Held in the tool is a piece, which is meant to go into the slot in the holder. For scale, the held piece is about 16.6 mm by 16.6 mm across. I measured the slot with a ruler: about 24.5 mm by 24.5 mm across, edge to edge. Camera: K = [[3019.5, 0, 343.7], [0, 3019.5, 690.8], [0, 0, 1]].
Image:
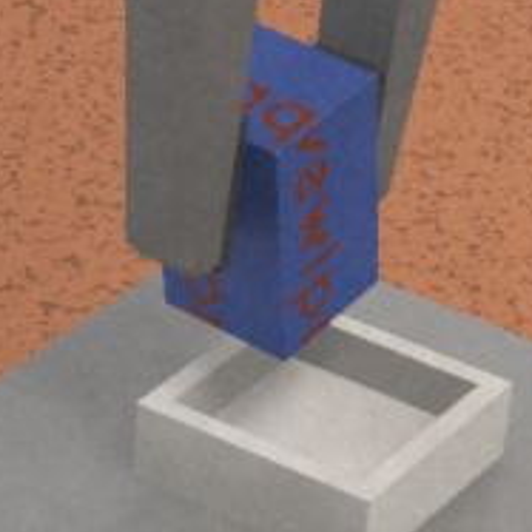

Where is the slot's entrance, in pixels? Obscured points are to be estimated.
[327, 392]
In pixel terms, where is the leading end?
[272, 292]
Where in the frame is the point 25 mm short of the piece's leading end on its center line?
[264, 105]
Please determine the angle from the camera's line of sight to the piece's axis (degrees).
50.0°
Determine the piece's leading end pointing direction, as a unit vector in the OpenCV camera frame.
[0.02, 0.67, 0.74]
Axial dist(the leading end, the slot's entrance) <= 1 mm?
no
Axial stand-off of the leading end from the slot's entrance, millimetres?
8.7 mm
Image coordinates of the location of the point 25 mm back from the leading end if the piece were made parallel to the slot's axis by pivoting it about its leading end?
[287, 84]
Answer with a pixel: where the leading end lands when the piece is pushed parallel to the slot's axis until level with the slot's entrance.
[267, 360]
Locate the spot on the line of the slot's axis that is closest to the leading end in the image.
[333, 324]
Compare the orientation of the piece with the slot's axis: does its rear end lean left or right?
left
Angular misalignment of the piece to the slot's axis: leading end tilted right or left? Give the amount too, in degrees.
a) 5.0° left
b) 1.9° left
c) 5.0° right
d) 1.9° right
c
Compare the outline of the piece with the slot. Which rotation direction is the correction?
Counterclockwise
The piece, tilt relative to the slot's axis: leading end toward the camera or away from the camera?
away
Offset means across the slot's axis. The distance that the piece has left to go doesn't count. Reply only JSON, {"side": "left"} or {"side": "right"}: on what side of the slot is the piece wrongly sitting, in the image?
{"side": "left"}
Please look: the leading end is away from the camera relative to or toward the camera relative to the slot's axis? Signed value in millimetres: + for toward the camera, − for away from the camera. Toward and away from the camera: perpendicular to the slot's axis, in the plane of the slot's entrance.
-5.6
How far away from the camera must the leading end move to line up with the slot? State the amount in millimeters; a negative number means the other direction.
-5.6
